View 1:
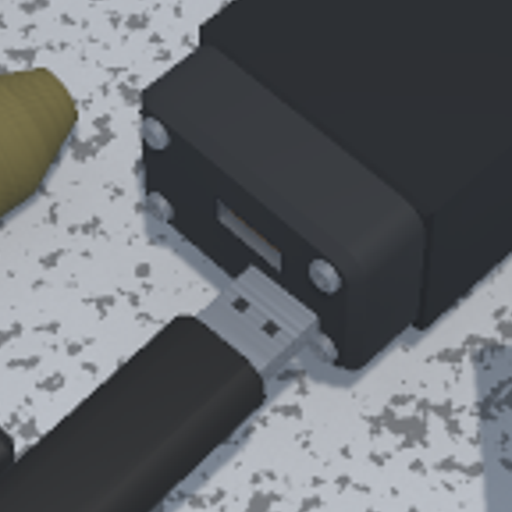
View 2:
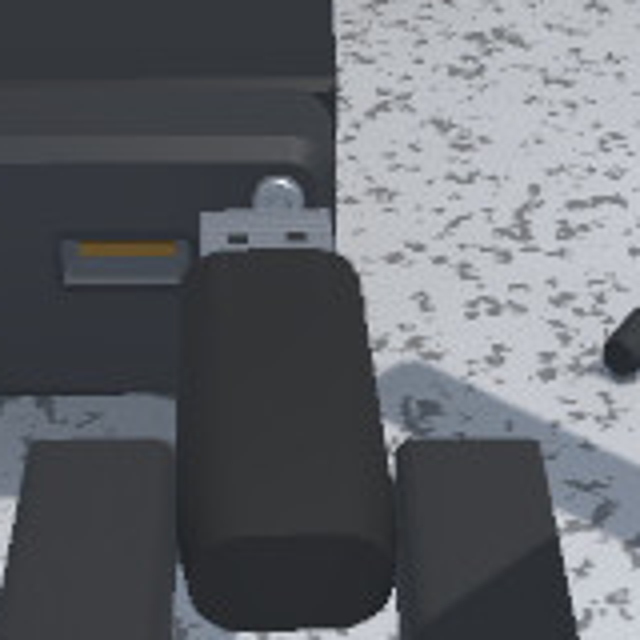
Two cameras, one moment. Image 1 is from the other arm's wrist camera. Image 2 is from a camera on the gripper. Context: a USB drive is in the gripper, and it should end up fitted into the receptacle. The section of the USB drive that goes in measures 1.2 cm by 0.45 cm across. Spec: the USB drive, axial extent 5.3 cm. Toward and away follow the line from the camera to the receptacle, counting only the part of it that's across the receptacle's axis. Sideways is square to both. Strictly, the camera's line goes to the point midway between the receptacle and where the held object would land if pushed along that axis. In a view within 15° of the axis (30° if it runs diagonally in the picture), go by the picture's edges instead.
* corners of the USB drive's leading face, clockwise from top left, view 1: (252, 263), (319, 316), (318, 334), (252, 281)
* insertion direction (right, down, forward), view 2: [-0.01, -0.61, 0.79]
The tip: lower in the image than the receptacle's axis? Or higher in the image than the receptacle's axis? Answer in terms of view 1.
lower
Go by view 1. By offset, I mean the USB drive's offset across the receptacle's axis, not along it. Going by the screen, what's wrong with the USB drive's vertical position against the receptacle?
It's low
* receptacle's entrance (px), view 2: (126, 261)
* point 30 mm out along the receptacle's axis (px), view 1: (88, 369)
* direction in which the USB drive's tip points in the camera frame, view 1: [0.68, -0.55, 0.48]
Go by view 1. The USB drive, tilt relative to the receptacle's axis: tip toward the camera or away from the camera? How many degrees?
away, 1°
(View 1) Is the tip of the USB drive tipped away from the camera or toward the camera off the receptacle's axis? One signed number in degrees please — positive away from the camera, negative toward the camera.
1
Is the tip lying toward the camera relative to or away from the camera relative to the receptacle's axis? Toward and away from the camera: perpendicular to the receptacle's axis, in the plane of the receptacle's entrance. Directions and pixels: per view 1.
toward
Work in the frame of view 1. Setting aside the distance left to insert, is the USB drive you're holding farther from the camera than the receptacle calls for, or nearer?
Nearer
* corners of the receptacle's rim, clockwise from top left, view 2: (60, 239), (188, 239), (190, 283), (64, 284)
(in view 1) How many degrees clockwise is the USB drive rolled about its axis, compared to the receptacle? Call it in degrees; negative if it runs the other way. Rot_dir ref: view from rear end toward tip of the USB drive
0
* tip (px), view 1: (285, 298)
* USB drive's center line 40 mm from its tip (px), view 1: (67, 499)
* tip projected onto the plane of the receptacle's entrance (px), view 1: (321, 267)
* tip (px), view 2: (265, 230)
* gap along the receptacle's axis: 0.0068 m
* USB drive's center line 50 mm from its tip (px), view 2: (288, 555)
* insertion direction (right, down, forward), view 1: [0.71, -0.53, 0.46]
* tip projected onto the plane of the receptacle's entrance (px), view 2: (265, 197)
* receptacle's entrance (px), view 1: (249, 235)
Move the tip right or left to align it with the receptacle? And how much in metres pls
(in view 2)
left, 0.0130 m
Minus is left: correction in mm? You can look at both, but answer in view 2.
-13.0 mm
